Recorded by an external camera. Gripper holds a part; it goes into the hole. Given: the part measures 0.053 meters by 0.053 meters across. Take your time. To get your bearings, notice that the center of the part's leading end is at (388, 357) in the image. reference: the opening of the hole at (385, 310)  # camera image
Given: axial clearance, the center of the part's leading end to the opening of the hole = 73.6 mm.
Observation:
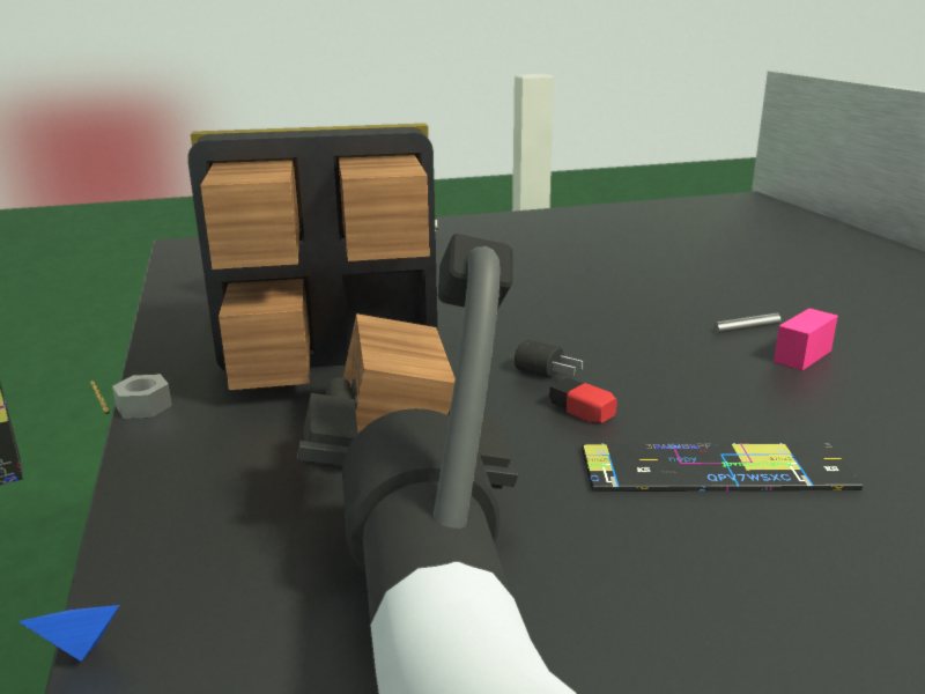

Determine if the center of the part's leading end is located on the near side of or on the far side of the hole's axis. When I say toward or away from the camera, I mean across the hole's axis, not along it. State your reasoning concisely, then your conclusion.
Leading end at (388, 357), hole at (385, 310)
Gap along the axis ≈ 73.6 mm
Pushed straight in, it lands at (379, 317)
Its miss has a component of 5.6 px to the far side
Scale that way ≈ 1.26 px/mm
Offset = 5.6 / 1.26 = 4.4 mm
Answer: Far side
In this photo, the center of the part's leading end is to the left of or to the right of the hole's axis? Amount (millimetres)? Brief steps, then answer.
Leading end at (388, 357), hole at (385, 310)
Gap along the axis ≈ 73.6 mm
Pushed straight in, it lands at (379, 317)
Its miss has a component of 7.2 px left
Scale that way ≈ 1.35 px/mm
Offset = 7.2 / 1.35 = 5.3 mm
Answer: Left, 5.3 mm
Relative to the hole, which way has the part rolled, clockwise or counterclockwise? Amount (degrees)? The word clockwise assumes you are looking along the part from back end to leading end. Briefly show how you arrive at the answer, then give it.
Across its leading end, its midline runs from (348, 351) to (426, 363)
Matched to the hole, that would run from (347, 360) to (427, 354)
So it's rolled about 15° clockwise
Answer: Clockwise, 15°
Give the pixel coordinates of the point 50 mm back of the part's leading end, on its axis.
(395, 390)
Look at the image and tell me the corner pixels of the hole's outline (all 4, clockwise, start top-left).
(344, 276), (422, 271), (424, 342), (350, 348)
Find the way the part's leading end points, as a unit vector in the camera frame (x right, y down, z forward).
[-0.17, -0.39, 0.91]
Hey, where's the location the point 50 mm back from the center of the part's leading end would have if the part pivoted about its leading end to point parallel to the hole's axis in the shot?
(395, 390)
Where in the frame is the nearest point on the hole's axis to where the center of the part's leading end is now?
(394, 349)
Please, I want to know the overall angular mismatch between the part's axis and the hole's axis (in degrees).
0°
